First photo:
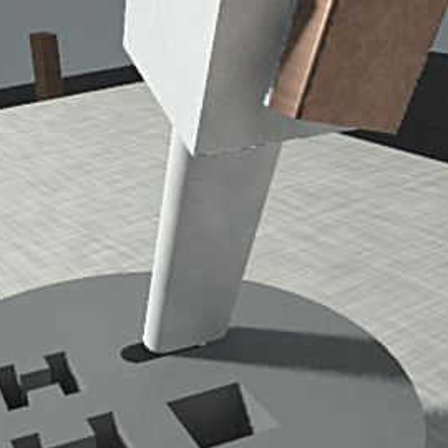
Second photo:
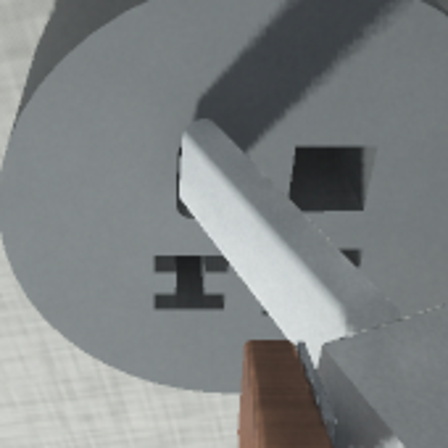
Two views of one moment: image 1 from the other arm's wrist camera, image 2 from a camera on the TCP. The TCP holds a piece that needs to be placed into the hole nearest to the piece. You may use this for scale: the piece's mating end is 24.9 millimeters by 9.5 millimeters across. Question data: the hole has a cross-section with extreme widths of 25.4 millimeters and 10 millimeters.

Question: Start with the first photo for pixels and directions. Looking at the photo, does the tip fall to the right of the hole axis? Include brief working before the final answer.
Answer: Tip at [185, 335], hole at [163, 346]
Gap along the axis ≈ 1.6 mm
Pushed straight in, it lands at [185, 339]
Its miss has a component of 22.1 px to the right
Scale that way ≈ 3.55 px/mm
Offset = 22.1 / 3.55 = 6.2 mm
So: yes
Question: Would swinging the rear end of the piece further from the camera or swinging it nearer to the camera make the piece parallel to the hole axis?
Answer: further
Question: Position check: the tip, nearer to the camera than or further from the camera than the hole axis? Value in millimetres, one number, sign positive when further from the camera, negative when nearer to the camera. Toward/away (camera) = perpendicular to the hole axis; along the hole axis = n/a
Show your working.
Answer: The first photo: tip at [185, 335], hole at [163, 346]
The second photo: tip at [196, 160], hole at [196, 180]
Let g be the gap along the axis, d the offset away from the first photo's camera, and s the offset to the right in the first photo
s ≈ 6.2 mm
In the first photo it looks 2.9 mm out along the axis: 0.85 g + 0.53 d - 0.01 s = 2.9
In the second photo it looks 0.6 mm across the axis (right is positive): -0.85 d + 0.53 s = 0.6
Solving: g = 1.5 mm, d = 3.2 mm
So: 3.2
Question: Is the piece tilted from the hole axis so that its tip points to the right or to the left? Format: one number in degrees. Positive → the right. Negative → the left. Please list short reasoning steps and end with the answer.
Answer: Tip at [185, 335]
50 mm back along its center line: [216, 193]
If it were straight, that would be at [182, 155]
The difference has a component of 31.2 px to the right
At about 4.34 px/mm, that's 31.2 / 4.34 = 7.2 mm
Its rear end leans asin(7.2 / 50) = 8° that way, so its tip points to the left
So: -8
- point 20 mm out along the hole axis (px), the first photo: [161, 281]
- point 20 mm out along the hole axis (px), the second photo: [202, 228]
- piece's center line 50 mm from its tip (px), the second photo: [307, 289]
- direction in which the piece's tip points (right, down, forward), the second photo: [-0.37, -0.53, 0.76]
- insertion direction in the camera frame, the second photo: [0.01, -0.57, 0.82]
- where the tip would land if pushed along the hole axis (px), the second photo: [195, 157]
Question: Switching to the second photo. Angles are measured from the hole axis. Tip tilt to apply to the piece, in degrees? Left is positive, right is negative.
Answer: -22°
